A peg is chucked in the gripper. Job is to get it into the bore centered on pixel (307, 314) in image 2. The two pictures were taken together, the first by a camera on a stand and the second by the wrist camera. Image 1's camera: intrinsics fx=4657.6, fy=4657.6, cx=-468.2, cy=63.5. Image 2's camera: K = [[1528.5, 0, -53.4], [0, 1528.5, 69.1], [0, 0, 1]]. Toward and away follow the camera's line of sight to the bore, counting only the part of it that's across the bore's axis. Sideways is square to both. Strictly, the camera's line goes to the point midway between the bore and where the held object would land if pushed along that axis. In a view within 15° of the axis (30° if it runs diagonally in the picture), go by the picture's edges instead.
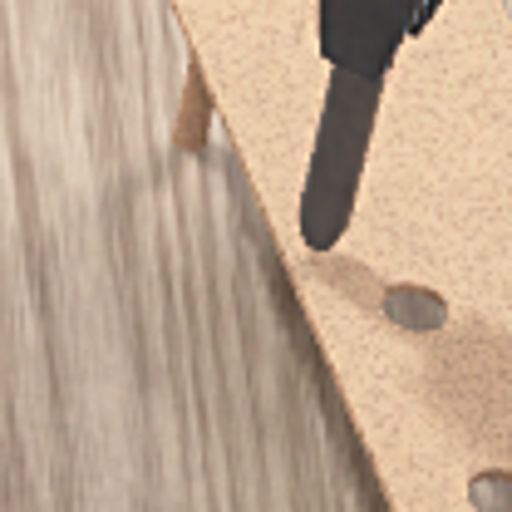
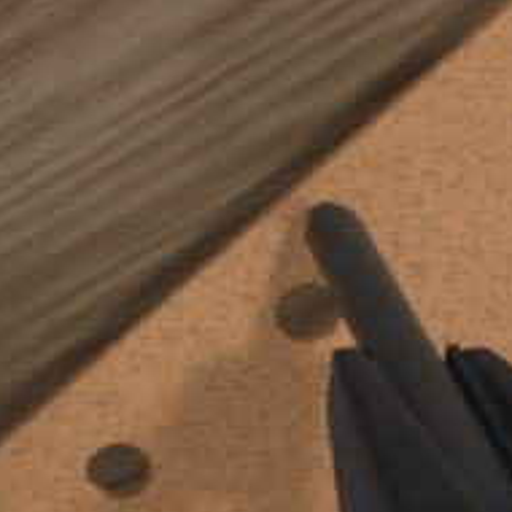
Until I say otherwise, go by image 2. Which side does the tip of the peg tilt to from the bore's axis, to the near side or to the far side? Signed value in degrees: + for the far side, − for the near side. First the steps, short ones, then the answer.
Tip at [325, 216]
50 mm back along its center line: [451, 451]
If it were straight, that would be at [450, 455]
The difference has a component of 3.6 px to the near side
At about 8.95 px/mm, that's 3.6 / 8.95 = 0.4 mm
Its rear end leans asin(0.4 / 50) = 0° that way
Final answer: 0

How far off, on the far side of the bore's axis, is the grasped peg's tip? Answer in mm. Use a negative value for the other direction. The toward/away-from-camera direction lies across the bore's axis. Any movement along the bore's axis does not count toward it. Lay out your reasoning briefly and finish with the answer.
Image 2: tip at [325, 216], bore at [307, 314]
Image 1: tip at [318, 240], bore at [415, 306]
Let g be the gap along the axis, d the offset away from image 2's camera, and s the offset to the right in image 2
s ≈ 7.3 mm
In image 2 it looks -10.1 mm out along the axis: 0.53 g + 0.84 d - 0.03 s = -10.1
In image 1 it looks 5.0 mm out along the axis: 0.73 g + 0.12 d + 0.67 s = 5.0
Solving: g = 2.3 mm, d = -13.2 mm
Final answer: -13.2

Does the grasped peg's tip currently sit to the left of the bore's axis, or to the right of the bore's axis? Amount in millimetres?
right, 7.3 mm
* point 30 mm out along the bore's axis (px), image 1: [462, 138]
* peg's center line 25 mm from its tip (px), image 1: [352, 99]
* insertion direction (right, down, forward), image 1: [-0.07, 0.74, 0.67]
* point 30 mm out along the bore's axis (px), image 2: [367, 451]
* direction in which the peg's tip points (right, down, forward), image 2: [0.00, -0.35, 0.94]
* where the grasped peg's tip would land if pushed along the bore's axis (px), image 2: [321, 208]
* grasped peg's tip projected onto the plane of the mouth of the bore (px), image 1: [315, 253]
